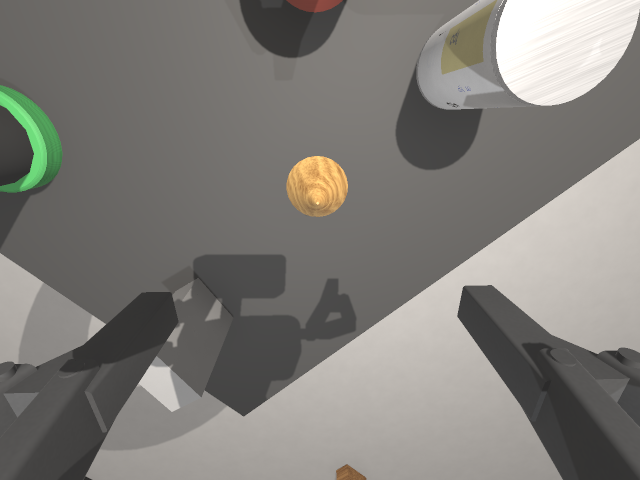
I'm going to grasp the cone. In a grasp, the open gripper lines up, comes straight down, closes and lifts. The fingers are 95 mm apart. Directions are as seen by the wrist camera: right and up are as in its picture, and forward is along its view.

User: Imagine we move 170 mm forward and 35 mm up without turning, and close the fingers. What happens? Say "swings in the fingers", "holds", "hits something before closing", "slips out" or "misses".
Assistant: misses

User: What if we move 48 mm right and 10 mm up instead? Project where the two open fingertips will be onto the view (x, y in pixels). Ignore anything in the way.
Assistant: (320, 277) and (603, 271)

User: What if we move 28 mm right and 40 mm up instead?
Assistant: (259, 186) and (542, 182)

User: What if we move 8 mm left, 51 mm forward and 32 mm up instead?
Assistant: (208, 220) and (396, 217)

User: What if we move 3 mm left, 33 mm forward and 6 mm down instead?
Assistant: (203, 305) and (417, 300)

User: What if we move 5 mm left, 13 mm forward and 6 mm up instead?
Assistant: (180, 283) and (431, 278)

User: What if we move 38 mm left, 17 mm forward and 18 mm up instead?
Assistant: (97, 251) and (341, 246)

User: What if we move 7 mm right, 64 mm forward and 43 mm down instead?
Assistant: (245, 360) and (418, 356)
